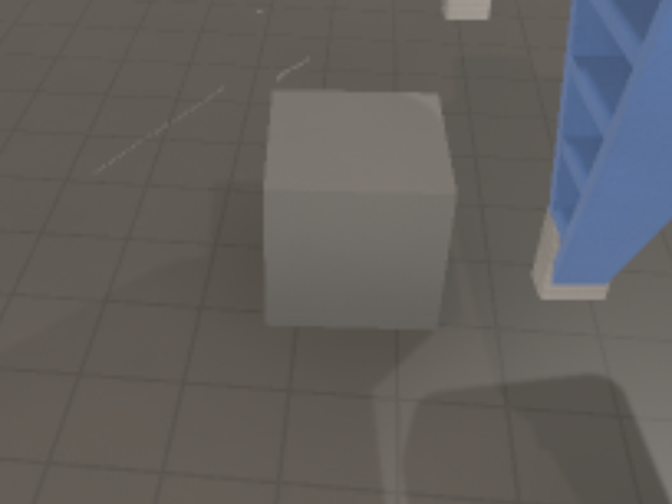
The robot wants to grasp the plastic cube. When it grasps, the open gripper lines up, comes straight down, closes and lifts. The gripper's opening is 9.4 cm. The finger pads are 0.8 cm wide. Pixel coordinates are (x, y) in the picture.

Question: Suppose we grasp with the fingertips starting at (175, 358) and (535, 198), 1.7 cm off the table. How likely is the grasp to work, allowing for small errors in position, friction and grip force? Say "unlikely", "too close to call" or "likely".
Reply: unlikely
